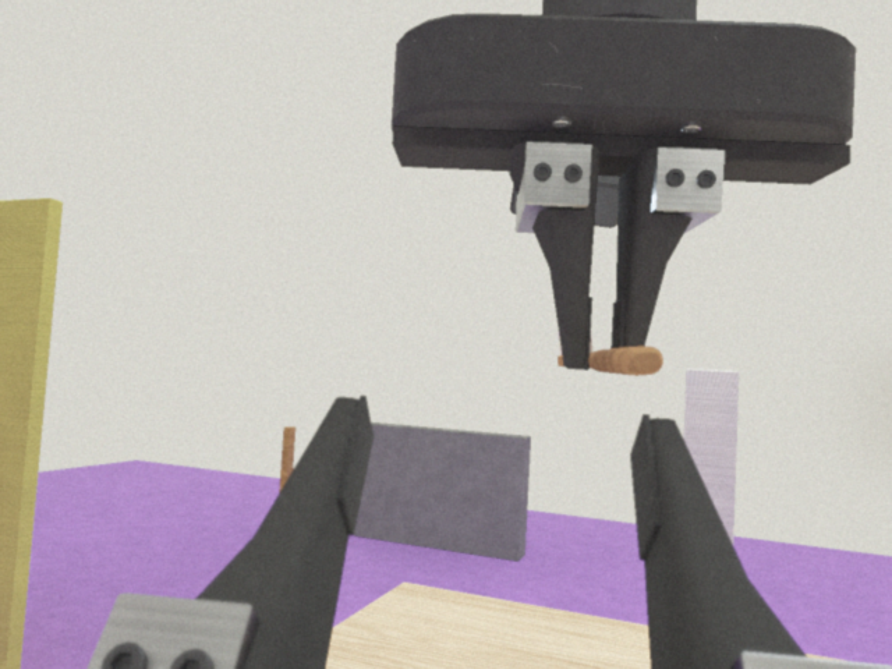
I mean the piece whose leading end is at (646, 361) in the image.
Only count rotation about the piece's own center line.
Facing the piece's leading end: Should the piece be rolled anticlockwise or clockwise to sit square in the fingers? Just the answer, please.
Clockwise

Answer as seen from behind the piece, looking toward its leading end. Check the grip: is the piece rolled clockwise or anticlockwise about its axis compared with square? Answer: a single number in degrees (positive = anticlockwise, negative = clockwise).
-8.1
